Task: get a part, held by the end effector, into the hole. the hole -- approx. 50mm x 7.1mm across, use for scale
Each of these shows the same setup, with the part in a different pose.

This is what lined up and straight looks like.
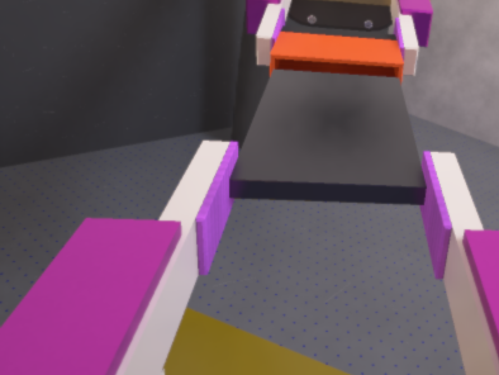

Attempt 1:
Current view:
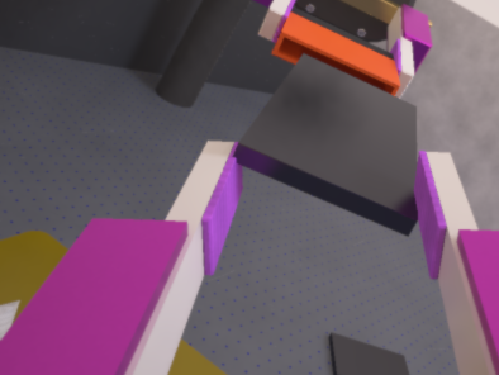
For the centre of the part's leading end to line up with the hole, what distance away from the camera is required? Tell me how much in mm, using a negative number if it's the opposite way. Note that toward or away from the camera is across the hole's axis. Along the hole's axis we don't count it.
-1
